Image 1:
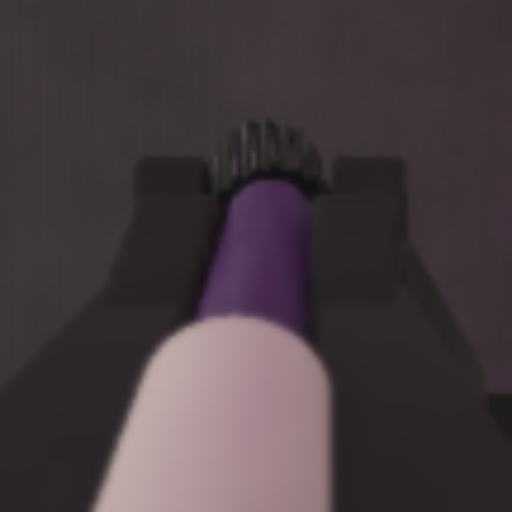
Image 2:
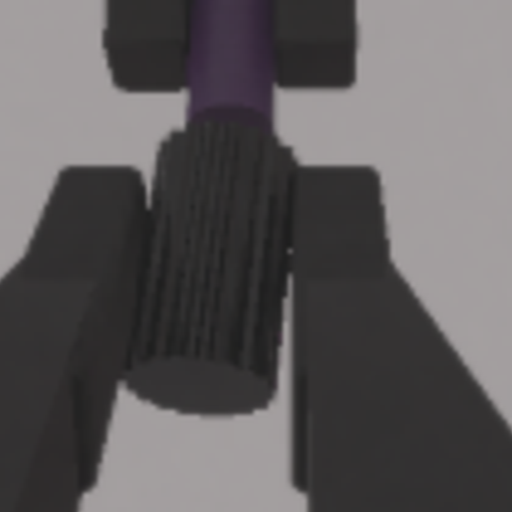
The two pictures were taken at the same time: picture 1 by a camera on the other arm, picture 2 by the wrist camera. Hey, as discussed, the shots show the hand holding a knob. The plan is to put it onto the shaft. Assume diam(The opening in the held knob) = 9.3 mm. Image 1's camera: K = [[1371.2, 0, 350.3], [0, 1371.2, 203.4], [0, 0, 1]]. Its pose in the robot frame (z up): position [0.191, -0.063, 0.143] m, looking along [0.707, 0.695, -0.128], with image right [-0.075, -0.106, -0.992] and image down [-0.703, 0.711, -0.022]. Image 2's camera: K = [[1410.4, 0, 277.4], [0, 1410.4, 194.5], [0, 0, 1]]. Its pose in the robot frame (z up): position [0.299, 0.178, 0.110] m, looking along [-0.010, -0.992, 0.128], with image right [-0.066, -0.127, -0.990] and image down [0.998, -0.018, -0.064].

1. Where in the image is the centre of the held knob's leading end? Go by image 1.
(274, 227)
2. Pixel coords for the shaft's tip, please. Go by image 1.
(270, 221)
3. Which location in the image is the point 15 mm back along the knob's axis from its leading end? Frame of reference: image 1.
(269, 191)
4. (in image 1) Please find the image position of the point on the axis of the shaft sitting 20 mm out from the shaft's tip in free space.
(279, 174)
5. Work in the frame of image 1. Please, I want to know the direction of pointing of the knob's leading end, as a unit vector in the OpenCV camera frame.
[0.09, 0.26, -0.96]
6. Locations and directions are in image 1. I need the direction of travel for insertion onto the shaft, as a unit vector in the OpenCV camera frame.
[0.00, 0.26, -0.96]
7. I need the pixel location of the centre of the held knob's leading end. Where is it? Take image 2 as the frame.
(228, 159)
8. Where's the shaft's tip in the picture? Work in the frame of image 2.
(230, 129)
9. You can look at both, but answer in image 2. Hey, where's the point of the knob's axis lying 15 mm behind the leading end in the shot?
(210, 298)
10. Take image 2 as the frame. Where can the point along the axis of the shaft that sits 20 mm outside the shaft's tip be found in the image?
(224, 310)
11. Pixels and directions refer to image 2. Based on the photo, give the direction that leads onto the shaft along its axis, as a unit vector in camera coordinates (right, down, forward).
[0.01, -0.86, 0.50]
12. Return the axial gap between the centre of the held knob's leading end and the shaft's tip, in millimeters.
4.9 mm
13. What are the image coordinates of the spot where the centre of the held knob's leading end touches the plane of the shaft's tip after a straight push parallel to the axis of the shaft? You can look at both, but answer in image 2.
(229, 117)
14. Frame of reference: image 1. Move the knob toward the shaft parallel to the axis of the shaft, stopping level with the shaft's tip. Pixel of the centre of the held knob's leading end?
(271, 240)
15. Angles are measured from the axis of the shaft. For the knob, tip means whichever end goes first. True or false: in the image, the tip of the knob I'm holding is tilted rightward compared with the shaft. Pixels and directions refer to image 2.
True
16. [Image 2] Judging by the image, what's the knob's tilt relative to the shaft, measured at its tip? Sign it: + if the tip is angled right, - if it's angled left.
5°
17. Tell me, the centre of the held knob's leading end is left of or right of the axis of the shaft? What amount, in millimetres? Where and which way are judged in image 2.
Left, 0.1 mm
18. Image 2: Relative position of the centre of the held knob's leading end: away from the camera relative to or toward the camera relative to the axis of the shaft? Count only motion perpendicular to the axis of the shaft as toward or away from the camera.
Toward
